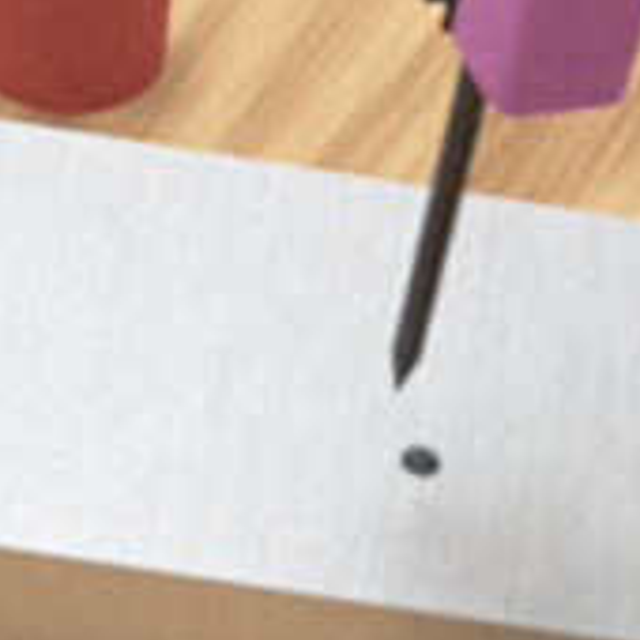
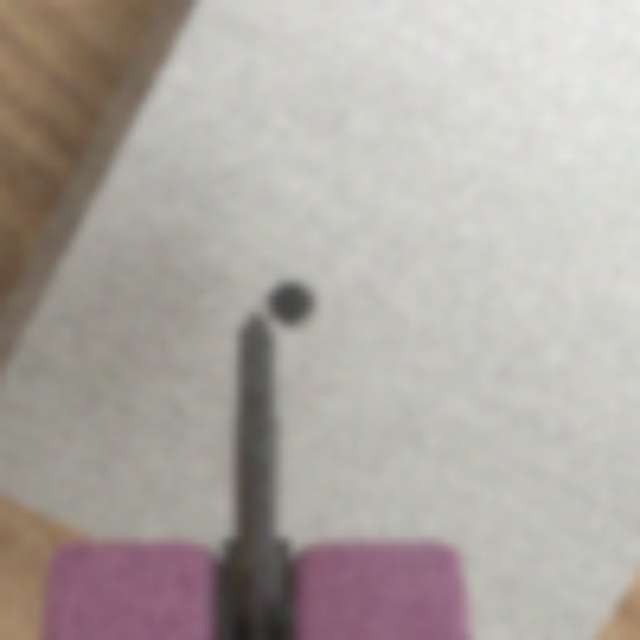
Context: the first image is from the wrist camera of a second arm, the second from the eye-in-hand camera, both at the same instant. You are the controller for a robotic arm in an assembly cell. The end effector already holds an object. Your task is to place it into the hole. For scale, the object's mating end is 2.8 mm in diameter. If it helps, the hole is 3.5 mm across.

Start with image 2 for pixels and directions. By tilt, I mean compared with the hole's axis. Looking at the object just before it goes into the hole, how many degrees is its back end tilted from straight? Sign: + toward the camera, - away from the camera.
-3°
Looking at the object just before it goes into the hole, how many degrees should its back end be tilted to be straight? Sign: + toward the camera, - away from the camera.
+3°
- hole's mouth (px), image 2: [289, 306]
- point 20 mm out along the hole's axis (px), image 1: [453, 292]
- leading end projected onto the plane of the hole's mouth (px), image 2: [257, 246]
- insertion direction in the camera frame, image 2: [0.01, -0.42, 0.91]
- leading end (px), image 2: [255, 311]
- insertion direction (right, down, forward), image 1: [-0.10, 0.64, 0.76]
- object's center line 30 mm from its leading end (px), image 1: [468, 107]
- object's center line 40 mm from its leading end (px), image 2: [255, 613]
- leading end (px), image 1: [396, 391]
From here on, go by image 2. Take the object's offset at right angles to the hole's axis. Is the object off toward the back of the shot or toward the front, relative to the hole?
Toward the front
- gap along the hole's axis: 12.3 mm
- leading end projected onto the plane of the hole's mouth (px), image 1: [378, 491]
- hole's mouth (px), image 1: [420, 460]
